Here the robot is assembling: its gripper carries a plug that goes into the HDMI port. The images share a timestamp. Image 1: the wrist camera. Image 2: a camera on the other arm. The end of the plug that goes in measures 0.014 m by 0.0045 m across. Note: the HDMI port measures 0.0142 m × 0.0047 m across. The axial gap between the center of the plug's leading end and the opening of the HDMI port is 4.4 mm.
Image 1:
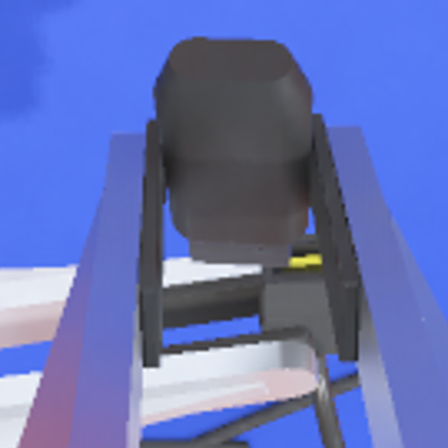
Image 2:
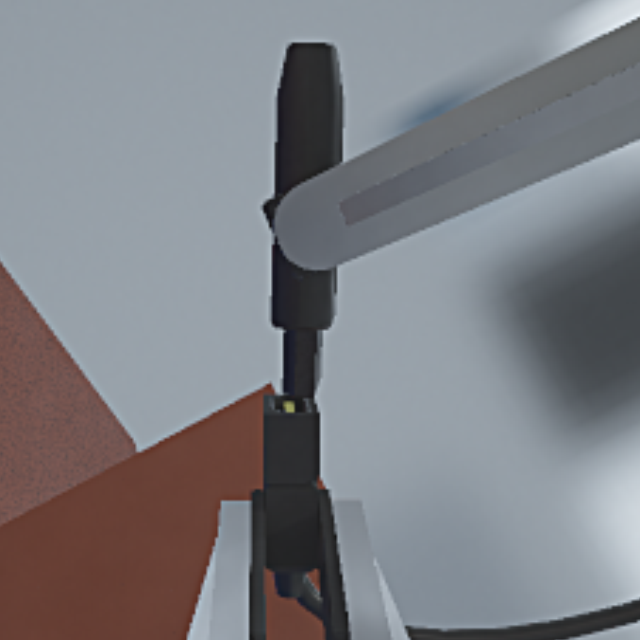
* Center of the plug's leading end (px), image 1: [241, 251]
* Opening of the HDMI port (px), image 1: [323, 257]
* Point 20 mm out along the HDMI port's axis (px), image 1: [332, 178]
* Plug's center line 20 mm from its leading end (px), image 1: [237, 174]
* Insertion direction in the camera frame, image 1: [0.02, 0.67, 0.74]
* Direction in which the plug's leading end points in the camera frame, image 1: [0.06, 0.64, 0.77]
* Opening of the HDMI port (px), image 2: [289, 403]
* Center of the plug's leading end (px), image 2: [301, 387]
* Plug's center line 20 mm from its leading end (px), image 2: [306, 239]
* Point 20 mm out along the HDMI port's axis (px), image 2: [289, 268]
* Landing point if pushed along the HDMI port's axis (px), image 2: [301, 418]
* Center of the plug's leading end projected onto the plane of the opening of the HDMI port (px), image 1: [241, 267]

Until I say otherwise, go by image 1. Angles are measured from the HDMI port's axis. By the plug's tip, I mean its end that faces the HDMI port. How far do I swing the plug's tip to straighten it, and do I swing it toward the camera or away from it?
2°, toward the camera

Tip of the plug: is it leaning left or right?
Right.

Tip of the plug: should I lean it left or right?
Left.

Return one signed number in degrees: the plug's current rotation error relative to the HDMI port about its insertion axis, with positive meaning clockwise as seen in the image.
7
